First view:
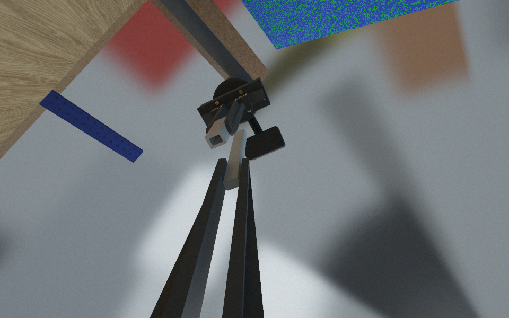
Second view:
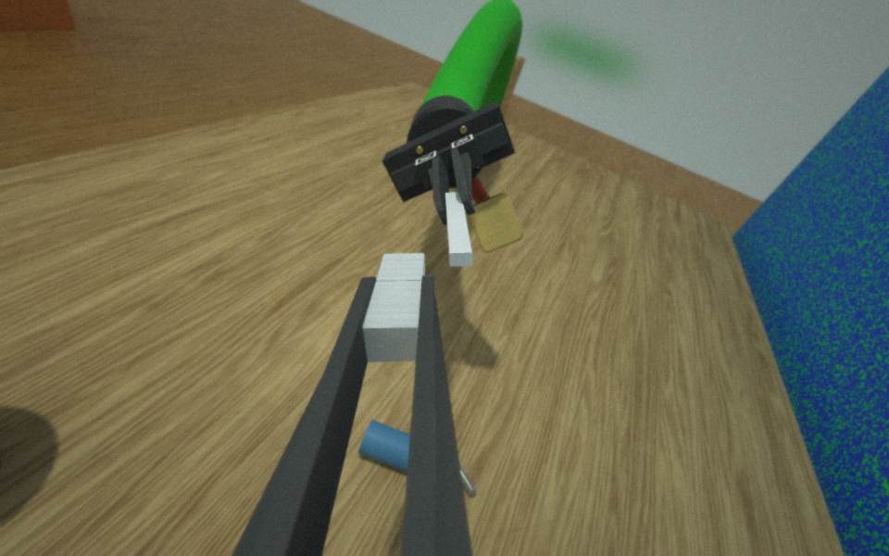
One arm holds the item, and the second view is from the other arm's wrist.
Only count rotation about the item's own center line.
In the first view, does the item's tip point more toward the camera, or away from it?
Away
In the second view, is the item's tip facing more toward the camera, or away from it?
Toward
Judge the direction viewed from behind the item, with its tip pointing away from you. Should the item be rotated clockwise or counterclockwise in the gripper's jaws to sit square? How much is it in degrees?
Clockwise, 22°
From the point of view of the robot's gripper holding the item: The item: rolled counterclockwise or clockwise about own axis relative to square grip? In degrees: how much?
Counterclockwise, 22°
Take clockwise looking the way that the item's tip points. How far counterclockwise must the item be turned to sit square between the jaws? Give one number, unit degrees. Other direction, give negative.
-22
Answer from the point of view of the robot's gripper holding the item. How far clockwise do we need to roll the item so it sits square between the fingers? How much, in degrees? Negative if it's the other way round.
22
